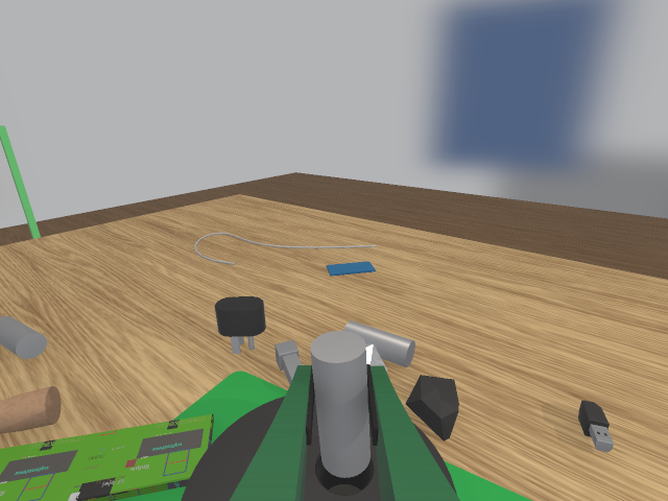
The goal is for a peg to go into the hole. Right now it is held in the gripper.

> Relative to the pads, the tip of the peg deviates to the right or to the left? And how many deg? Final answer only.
4° right
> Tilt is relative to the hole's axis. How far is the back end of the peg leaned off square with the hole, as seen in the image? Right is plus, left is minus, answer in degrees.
-3°
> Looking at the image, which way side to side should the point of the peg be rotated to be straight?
Left
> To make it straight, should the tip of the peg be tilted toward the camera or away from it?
The tip should be tilted 2° away from the camera.
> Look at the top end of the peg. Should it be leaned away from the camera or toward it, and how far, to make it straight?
Toward the camera, 2 degrees
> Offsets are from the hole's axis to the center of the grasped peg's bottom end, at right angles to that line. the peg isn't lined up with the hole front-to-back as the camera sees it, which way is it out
forward, toward the camera
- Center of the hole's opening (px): (344, 466)
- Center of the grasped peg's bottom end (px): (345, 455)
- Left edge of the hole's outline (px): (317, 466)
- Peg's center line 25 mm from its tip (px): (342, 408)
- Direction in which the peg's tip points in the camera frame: [0.06, 0.94, 0.33]
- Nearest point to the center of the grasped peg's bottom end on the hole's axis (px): (344, 453)
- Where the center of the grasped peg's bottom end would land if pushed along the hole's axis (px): (345, 468)
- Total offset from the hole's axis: 1.1 mm
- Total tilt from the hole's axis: 3°
